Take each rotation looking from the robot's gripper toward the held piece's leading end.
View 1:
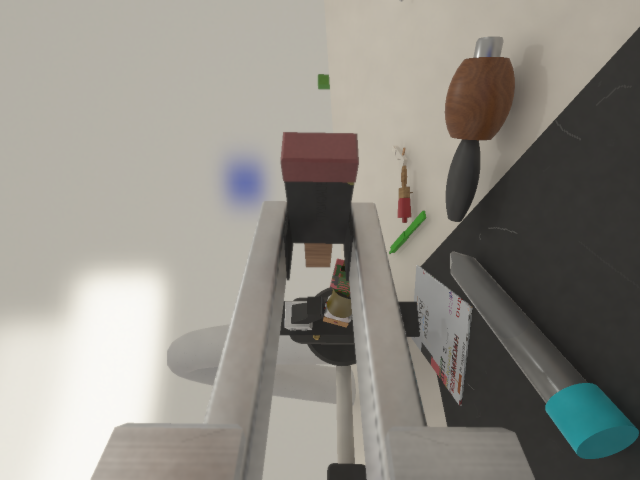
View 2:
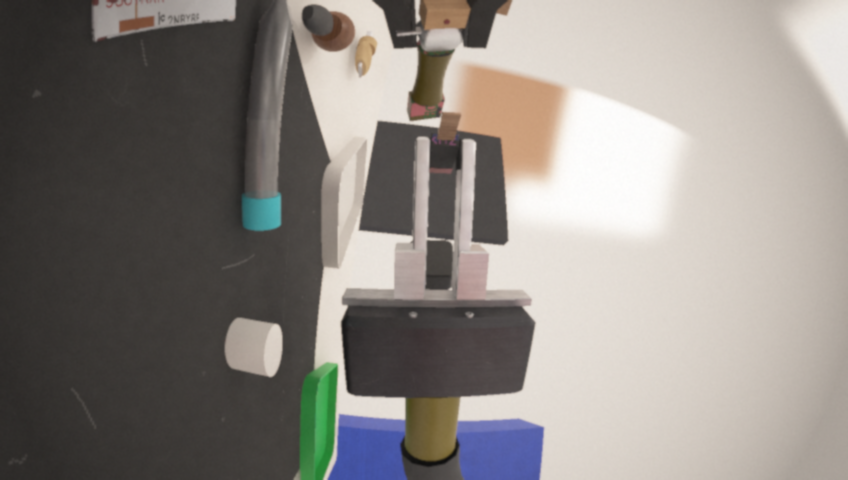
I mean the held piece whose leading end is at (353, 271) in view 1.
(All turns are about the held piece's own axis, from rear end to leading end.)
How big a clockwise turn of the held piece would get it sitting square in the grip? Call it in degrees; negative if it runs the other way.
13
